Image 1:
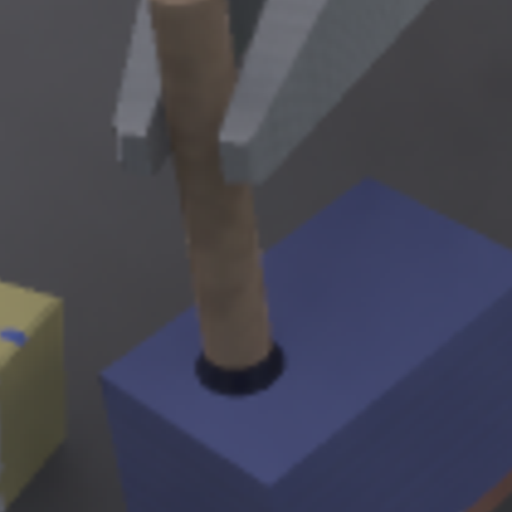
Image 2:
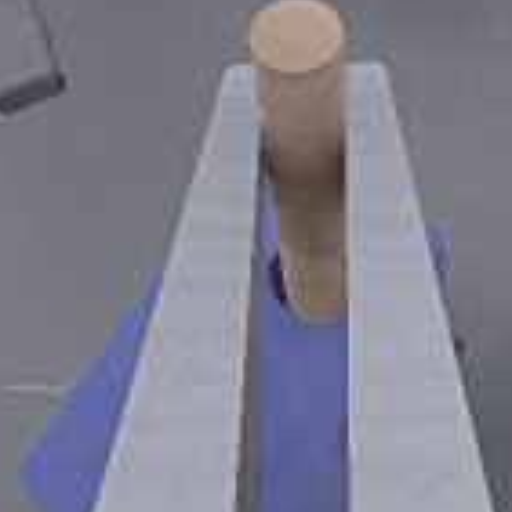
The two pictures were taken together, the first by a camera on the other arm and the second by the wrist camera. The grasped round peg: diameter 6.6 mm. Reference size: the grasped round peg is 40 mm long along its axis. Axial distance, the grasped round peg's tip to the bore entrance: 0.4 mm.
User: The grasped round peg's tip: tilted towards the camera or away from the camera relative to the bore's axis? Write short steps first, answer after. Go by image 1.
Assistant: Tip at (237, 345)
30 mm back along its center line: (199, 85)
If it were straight, that would be at (200, 92)
The difference has a component of 7.3 px away from the camera
At about 6.75 px/mm, that's 7.3 / 6.75 = 1.1 mm
Its rear end leans asin(1.1 / 30) = 2° that way, so its tip points towards the camera
=> towards
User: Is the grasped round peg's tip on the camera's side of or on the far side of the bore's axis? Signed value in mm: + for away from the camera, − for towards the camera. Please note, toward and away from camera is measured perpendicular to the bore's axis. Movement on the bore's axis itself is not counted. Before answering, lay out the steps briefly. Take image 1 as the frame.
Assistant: Image 1: tip at (237, 345), bore at (240, 364)
Image 2: tip at (320, 290), bore at (312, 272)
Let g be the gap along the axis, d the offset away from image 1's camera, and s the offset to the right in image 1
s ≈ 0.0 mm
In image 1 it looks 1.9 mm out along the axis: 0.73 g + 0.69 d = 1.9
In image 2 it looks -1.7 mm out along the axis: 0.47 g - 0.86 d - 0.21 s = -1.7
Solving: g = 0.5 mm, d = 2.2 mm
=> 2.2
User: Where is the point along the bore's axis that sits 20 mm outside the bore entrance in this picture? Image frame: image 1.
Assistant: (216, 202)
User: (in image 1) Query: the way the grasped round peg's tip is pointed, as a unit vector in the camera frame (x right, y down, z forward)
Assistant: [0.12, 0.83, 0.55]
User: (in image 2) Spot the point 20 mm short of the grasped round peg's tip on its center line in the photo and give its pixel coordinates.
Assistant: (310, 182)
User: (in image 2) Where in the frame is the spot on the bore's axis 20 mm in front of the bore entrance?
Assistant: (298, 157)
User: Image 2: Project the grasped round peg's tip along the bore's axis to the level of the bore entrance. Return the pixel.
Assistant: (321, 292)
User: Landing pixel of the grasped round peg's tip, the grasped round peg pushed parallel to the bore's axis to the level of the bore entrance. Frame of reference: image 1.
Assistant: (238, 348)
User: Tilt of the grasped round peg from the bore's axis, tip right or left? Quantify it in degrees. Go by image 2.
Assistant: 1 degree left
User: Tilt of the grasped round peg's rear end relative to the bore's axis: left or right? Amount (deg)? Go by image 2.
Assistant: 1 degree right
